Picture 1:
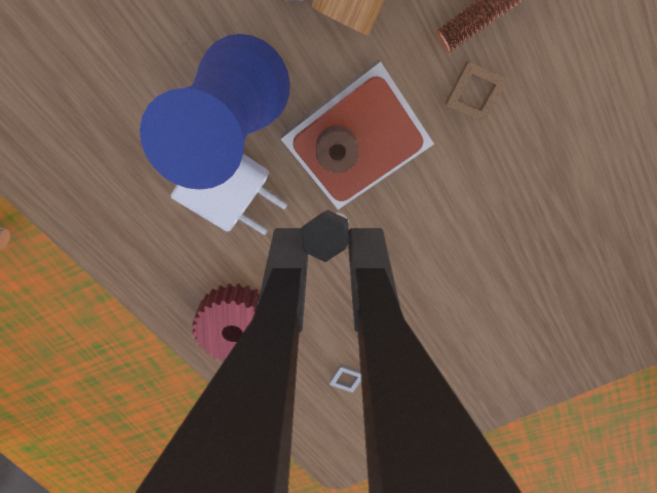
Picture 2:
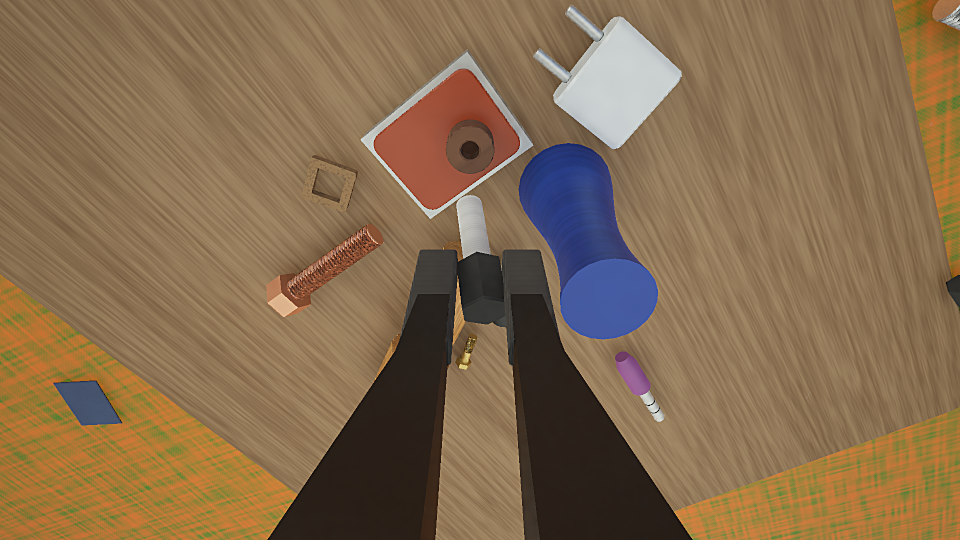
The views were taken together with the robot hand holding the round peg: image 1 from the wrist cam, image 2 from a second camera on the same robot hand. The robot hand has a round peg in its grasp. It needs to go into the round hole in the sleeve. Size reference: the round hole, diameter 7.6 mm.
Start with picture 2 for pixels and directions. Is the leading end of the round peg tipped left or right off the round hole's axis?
Left
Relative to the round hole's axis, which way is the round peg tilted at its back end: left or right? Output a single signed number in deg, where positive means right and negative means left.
8
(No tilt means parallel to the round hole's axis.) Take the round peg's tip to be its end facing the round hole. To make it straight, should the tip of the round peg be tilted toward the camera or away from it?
The tip should be tilted 20° away from the camera.
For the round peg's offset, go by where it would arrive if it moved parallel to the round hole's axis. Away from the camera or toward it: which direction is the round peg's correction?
Away from the camera.
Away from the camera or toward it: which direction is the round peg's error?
Toward the camera.
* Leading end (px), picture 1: (337, 223)
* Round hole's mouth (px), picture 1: (337, 152)
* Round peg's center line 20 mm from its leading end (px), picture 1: (330, 230)
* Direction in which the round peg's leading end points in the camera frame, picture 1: [0.12, -0.15, 0.98]
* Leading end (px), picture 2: (469, 204)
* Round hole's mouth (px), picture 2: (470, 150)
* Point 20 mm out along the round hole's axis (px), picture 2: (469, 167)
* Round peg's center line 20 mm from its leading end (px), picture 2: (477, 257)
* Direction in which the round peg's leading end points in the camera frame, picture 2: [-0.12, -0.78, 0.62]
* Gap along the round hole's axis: 64 mm
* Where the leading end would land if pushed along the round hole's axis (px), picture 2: (472, 140)
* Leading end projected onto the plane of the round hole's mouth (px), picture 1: (335, 161)
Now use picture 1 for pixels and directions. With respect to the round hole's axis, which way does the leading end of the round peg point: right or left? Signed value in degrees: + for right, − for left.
6
